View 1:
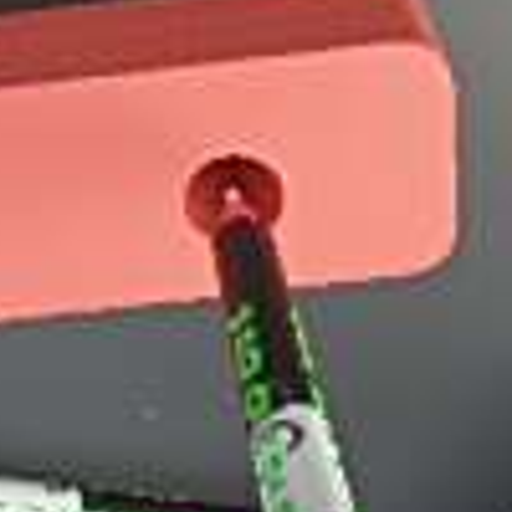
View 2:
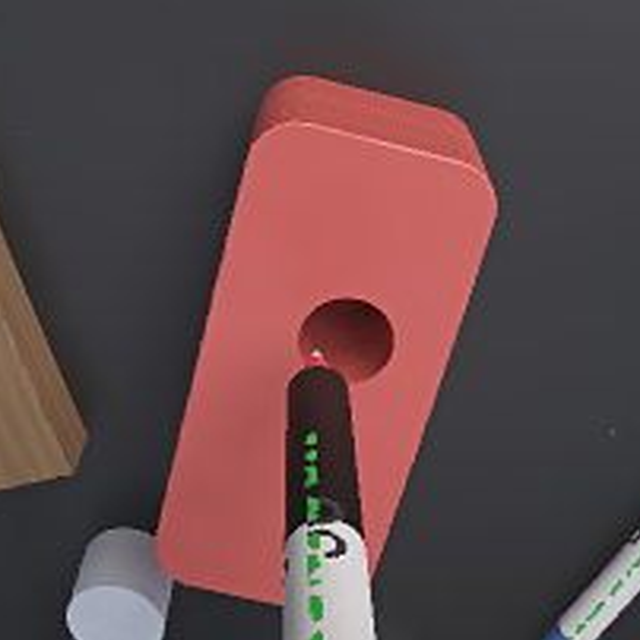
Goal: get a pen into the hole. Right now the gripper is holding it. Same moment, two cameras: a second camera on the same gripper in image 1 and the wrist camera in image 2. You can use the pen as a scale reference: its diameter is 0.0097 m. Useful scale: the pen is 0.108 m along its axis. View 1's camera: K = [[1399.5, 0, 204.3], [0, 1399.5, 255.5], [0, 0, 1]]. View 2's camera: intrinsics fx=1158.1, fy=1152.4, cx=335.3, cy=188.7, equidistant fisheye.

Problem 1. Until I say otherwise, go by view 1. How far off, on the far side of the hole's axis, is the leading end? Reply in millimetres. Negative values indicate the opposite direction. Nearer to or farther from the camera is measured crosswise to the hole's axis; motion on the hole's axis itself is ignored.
-5
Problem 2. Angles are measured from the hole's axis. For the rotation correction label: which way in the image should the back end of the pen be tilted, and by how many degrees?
Left, 5°
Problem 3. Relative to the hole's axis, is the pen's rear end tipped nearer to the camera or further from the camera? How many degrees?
1 deg further
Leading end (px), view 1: [230, 192]
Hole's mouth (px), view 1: [233, 200]
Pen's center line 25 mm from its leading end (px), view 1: [250, 275]
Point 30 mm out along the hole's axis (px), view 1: [241, 298]
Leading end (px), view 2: [316, 353]
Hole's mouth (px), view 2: [346, 341]
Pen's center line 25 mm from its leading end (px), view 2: [319, 418]
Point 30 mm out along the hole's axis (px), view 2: [348, 429]
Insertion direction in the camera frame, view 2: [0.00, -0.32, 0.95]
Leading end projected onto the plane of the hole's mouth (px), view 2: [316, 336]
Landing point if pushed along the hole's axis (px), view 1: [228, 172]
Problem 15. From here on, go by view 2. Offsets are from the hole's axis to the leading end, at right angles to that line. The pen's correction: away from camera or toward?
Away from the camera.
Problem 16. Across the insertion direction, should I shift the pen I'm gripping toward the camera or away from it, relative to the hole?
I should shift it away from the camera.
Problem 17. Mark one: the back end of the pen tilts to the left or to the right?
right
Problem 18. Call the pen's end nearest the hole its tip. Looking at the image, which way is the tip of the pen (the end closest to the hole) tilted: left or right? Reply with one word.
left
